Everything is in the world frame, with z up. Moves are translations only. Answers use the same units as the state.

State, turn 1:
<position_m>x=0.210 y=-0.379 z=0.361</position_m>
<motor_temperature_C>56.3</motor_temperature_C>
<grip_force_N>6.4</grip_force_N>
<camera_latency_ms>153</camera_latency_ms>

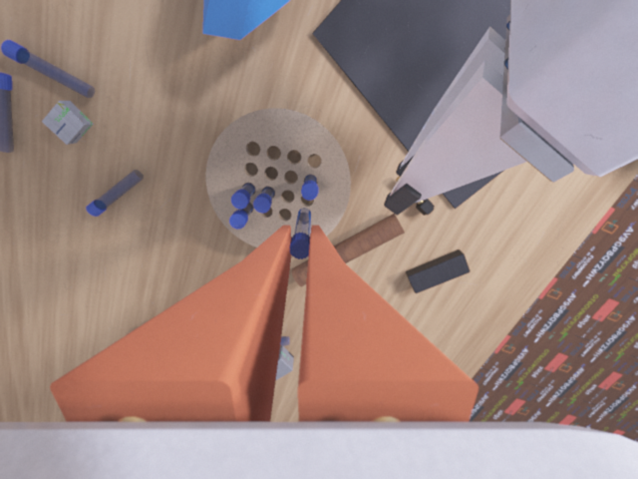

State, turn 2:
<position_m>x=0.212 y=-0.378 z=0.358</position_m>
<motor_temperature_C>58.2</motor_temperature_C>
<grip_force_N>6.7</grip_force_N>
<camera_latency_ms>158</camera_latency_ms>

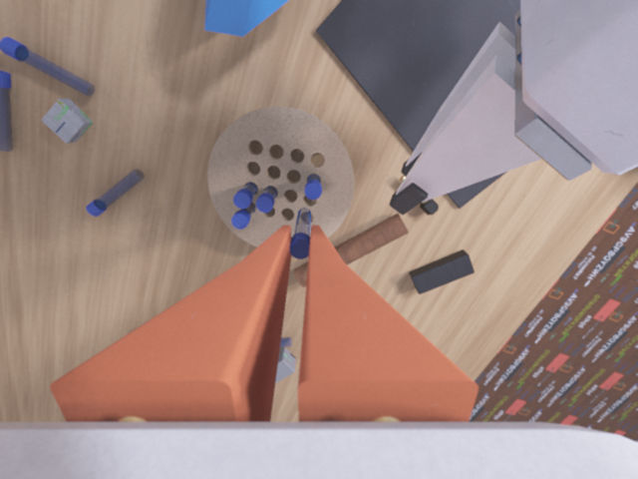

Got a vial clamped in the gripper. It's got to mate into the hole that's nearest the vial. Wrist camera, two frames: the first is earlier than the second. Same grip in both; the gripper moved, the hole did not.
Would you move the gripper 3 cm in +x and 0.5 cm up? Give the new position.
x=0.242 y=-0.378 z=0.363

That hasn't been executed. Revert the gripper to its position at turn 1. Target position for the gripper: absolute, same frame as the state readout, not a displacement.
x=0.210 y=-0.379 z=0.361
